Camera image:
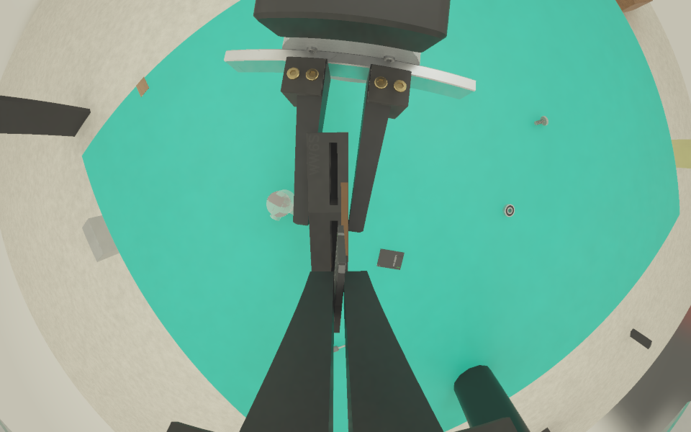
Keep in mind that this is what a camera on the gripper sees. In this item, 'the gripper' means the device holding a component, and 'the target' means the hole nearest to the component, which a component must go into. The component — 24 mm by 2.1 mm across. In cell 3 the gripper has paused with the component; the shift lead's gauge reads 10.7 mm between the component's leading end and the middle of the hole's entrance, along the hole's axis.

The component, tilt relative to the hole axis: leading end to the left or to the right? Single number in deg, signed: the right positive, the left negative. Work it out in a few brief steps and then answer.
Leading end at [338, 254]
30 mm back along its center line: [338, 297]
If it were straight, that would be at [335, 296]
The difference has a component of 3.4 px to the right
At about 3.54 px/mm, that's 3.4 / 3.54 = 1.0 mm
Its back end leans asin(1.0 / 30) = 2° that way, so its leading end points to the left
So: -2
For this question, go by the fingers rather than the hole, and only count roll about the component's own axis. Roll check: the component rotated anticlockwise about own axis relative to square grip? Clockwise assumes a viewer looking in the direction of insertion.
No
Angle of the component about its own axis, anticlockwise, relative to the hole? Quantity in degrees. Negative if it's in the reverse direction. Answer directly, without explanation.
-5
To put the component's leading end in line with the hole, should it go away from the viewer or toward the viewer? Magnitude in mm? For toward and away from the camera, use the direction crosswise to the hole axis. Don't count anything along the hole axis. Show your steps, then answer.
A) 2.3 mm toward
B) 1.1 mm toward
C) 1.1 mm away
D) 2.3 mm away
Leading end at [338, 254], hole at [334, 249]
Gap along the axis ≈ 10.7 mm
Pushed straight in, it lands at [339, 244]
Its miss has a component of 4.9 px toward the viewer
Scale that way ≈ 2.17 px/mm
Offset = 4.9 / 2.17 = 2.3 mm
So: D
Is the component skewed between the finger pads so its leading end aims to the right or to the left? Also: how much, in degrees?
0°
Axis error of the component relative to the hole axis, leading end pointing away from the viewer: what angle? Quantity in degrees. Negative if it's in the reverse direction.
0
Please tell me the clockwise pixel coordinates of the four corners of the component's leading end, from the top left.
[337, 224], [343, 225], [338, 281], [333, 281]
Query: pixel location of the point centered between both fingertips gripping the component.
[338, 285]
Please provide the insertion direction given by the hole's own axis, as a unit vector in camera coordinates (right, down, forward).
[0.02, -0.26, 0.97]
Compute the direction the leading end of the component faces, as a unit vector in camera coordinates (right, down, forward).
[-0.01, -0.26, 0.96]
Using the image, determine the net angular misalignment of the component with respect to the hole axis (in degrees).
2
